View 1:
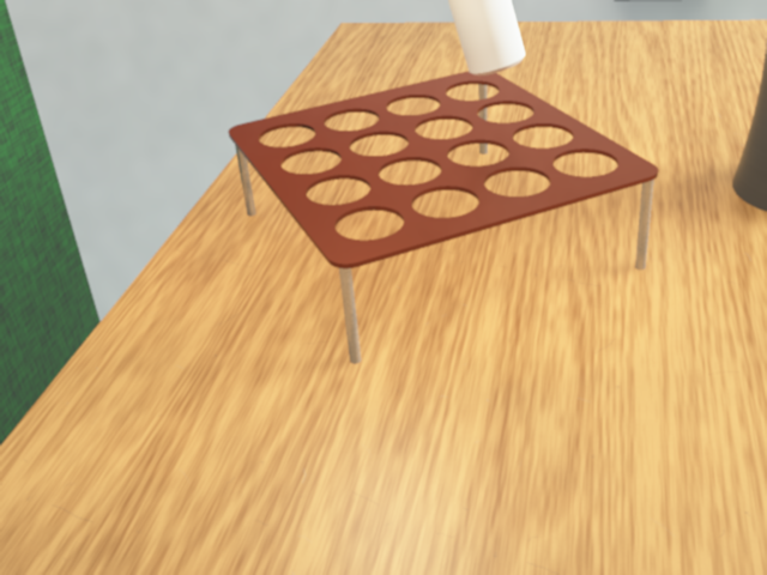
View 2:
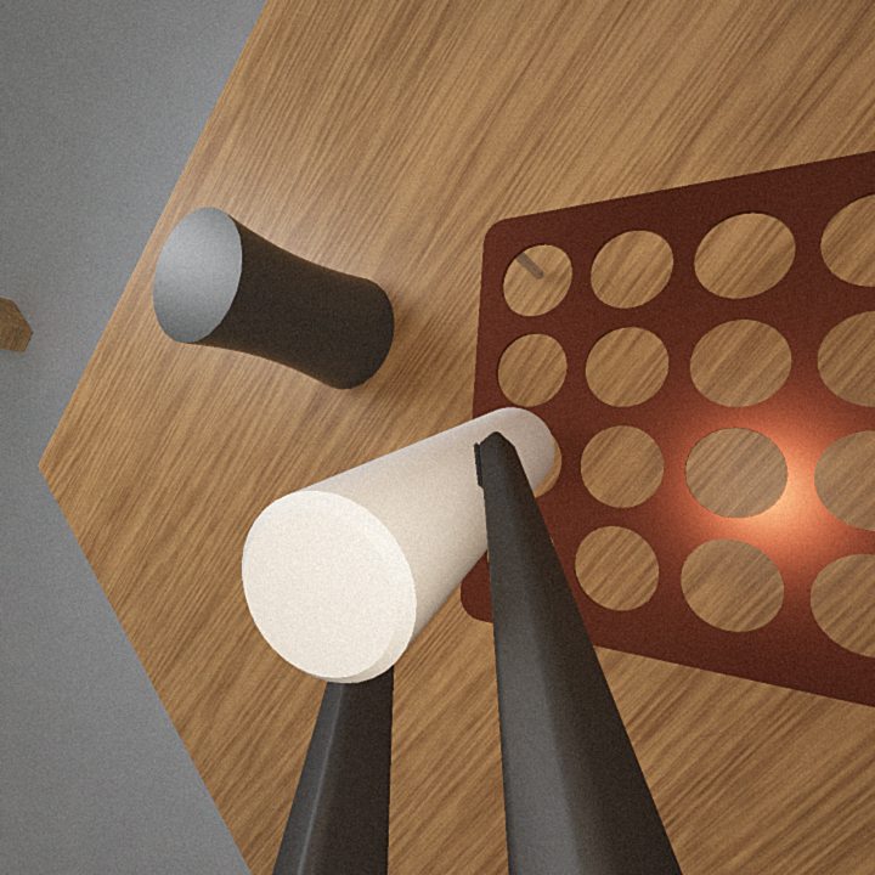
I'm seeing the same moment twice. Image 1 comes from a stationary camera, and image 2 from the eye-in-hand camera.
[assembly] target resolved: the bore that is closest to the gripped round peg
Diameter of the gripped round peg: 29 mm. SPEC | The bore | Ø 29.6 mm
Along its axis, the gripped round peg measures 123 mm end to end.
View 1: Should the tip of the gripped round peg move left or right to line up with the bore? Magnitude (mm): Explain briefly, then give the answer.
Tip at [497, 66], bore at [505, 111]
Gap along the axis ≈ 26.8 mm
Pushed straight in, it lands at [498, 116]
Its miss has a component of 7.3 px left
Scale that way ≈ 1.93 px/mm
Offset = 7.3 / 1.93 = 3.8 mm
Final answer: right, 3.8 mm
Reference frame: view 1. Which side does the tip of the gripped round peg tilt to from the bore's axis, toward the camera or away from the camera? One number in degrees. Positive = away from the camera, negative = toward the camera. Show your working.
If it were straight, the gripped round peg would be seen about 70° from end-on
It's seen about 77° from end-on
Its tail end leans 77 - 70 = 7° away from the camera, so its tip points toward the camera
Final answer: -7
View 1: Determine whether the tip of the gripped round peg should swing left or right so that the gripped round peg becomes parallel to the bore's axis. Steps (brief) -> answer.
Tip at [497, 66]
30 mm back along its center line: [481, 7]
If it were straight, that would be at [497, 6]
The difference has a component of 16.2 px left
At about 2.07 px/mm, that's 16.2 / 2.07 = 7.8 mm
Its tail end leans asin(7.8 / 30) = 15° that way, so its tip points right
Final answer: left
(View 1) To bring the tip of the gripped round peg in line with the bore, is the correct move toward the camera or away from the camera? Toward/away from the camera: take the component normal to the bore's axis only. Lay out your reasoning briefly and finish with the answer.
View 1: tip at [497, 66], bore at [505, 111]
View 2: tip at [513, 448], bore at [524, 461]
Let g be the gap along the axis, d the offset away from view 1's camera, and s the offset to the right in view 1
s ≈ -3.8 mm
In view 1 it looks 22.5 mm out along the axis: 0.92 g + 0.38 d = 22.5
In view 2 it looks -3.6 mm across the axis (down is positive): 0.9 d - 0.44 s = -3.6
Solving: g = 26.9 mm, d = -5.9 mm
Final answer: away
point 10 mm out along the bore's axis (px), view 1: [505, 93]
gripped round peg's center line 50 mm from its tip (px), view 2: [469, 480]
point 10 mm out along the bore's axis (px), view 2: [514, 459]
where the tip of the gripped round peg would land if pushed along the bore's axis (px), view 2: [540, 453]
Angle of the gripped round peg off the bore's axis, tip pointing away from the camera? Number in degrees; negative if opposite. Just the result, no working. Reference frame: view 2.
+11
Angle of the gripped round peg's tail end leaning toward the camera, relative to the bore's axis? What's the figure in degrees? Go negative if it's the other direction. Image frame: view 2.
+11
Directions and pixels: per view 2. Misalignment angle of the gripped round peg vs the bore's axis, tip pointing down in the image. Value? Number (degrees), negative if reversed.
-12
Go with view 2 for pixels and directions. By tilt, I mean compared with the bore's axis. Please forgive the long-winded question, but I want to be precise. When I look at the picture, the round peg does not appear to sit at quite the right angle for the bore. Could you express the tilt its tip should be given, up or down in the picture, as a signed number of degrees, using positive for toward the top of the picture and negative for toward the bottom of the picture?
-12°
